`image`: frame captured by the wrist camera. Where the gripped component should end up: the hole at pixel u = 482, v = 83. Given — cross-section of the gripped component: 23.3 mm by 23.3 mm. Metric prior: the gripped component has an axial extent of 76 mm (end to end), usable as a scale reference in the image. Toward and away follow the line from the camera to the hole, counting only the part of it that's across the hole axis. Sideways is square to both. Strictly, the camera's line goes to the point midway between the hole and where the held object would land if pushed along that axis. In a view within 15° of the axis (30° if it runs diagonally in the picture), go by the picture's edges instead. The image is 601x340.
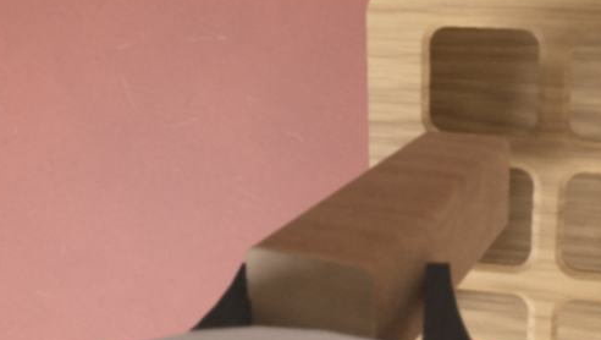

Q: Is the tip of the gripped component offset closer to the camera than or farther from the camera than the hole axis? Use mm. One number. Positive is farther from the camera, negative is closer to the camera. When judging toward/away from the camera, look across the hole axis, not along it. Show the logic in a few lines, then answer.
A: Tip at [465, 178], hole at [482, 83]
Gap along the axis ≈ 14.2 mm
Pushed straight in, it lands at [472, 161]
Its miss has a component of 73.9 px farther from the camera
Scale that way ≈ 3.6 px/mm
Offset = 73.9 / 3.6 = 20.5 mm
=> 20.5
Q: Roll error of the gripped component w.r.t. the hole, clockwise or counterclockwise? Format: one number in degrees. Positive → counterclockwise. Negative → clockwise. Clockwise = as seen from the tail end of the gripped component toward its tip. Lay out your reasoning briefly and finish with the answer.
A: Across its tip, its midline runs from [422, 173] to [509, 184]
Matched to the hole, that would run from [422, 172] to [509, 184]
So it's rolled about 1° counterclockwise
=> 1
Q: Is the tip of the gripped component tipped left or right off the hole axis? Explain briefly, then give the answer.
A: Tip at [465, 178]
50 mm back along its center line: [379, 258]
If it were straight, that would be at [426, 266]
The difference has a component of 46.5 px left
At about 5.24 px/mm, that's 46.5 / 5.24 = 8.9 mm
Its tail end leans asin(8.9 / 50) = 10° that way, so its tip points right
=> Right
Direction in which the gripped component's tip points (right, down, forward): [0.35, -0.24, 0.90]
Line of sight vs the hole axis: 14°
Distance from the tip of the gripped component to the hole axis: 21.6 mm
